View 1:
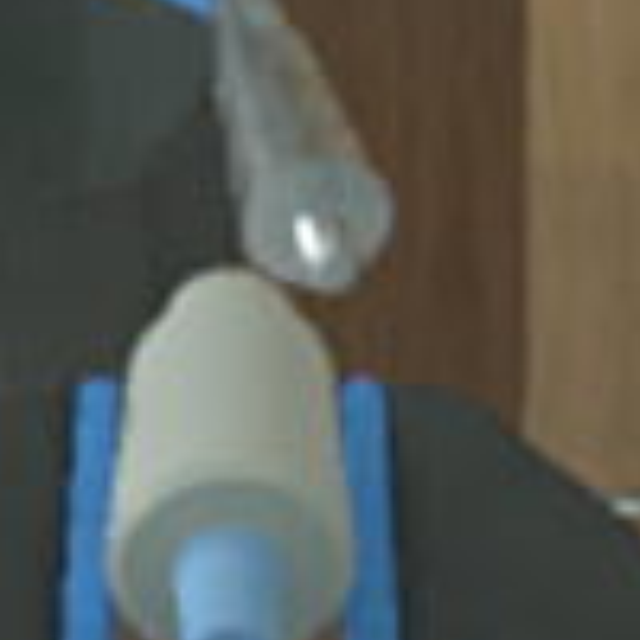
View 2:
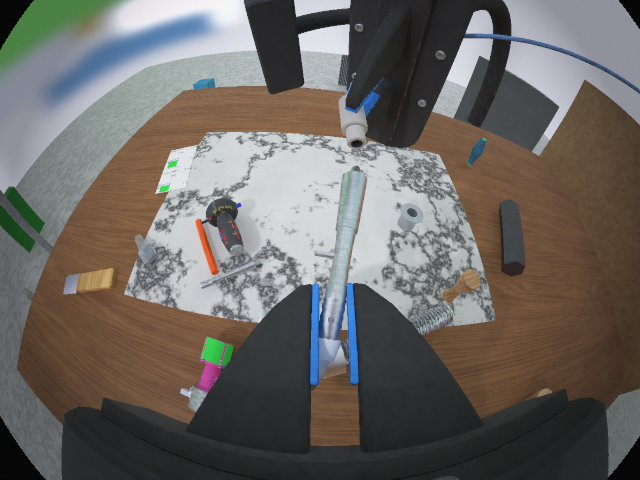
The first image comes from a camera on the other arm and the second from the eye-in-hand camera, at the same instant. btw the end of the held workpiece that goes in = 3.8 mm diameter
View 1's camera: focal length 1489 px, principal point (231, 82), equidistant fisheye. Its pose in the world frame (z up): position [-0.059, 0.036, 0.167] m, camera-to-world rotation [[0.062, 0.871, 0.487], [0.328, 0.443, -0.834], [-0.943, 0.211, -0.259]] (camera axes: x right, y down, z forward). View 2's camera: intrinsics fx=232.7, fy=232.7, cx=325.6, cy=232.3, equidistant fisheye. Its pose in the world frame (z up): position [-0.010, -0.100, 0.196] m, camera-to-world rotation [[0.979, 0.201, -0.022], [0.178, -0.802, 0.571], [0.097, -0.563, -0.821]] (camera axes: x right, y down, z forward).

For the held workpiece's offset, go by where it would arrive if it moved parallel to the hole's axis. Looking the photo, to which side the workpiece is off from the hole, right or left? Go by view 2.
Left
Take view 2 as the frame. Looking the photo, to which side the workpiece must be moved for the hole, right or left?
Right
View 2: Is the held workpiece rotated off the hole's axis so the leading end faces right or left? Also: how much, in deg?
Right, 11 degrees
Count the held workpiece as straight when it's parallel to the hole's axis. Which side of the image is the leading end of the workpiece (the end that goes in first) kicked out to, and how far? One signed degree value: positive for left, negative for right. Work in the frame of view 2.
-11°
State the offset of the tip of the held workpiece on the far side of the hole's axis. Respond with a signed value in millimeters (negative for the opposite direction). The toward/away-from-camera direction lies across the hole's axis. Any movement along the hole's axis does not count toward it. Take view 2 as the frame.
6.0
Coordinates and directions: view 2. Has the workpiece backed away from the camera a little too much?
Yes
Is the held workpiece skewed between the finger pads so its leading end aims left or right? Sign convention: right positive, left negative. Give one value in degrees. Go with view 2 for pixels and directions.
11
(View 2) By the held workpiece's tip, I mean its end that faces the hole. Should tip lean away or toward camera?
toward
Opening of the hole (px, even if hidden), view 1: (231, 327)
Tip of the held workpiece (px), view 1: (334, 273)
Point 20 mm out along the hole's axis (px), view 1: (231, 203)
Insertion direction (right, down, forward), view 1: [0.00, 0.26, -0.96]
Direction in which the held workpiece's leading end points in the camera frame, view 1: [0.14, 0.46, -0.87]
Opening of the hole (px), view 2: (356, 143)
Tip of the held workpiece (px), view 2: (356, 167)
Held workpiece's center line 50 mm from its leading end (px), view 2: (334, 303)
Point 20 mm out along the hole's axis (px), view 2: (362, 191)
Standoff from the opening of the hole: 6.8 mm
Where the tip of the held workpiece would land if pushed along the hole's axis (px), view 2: (354, 153)
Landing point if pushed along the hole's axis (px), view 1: (342, 320)
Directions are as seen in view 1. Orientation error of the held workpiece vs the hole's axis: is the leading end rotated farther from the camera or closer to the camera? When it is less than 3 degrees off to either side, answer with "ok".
Farther
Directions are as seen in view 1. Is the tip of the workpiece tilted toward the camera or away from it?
away
